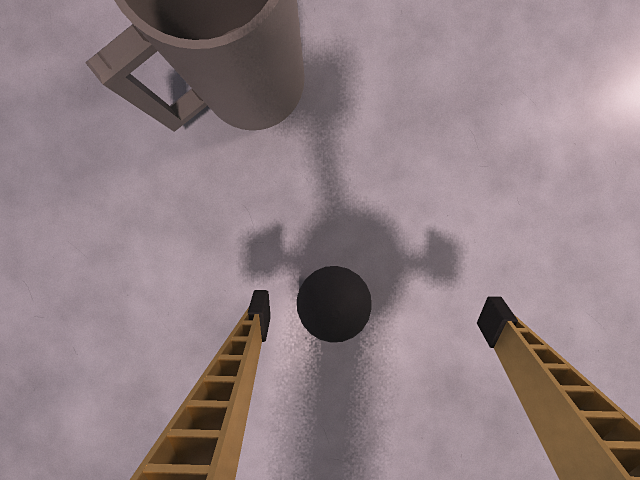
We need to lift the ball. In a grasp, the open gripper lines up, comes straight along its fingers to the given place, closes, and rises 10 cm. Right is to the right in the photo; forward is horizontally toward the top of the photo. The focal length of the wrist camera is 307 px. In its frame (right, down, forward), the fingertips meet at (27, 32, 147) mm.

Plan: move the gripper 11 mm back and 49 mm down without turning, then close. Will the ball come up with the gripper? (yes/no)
yes

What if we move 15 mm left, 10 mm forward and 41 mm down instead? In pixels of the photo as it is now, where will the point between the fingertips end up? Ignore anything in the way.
(338, 273)

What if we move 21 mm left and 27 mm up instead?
(335, 325)

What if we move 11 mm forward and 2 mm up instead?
(376, 284)

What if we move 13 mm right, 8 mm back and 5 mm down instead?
(400, 321)
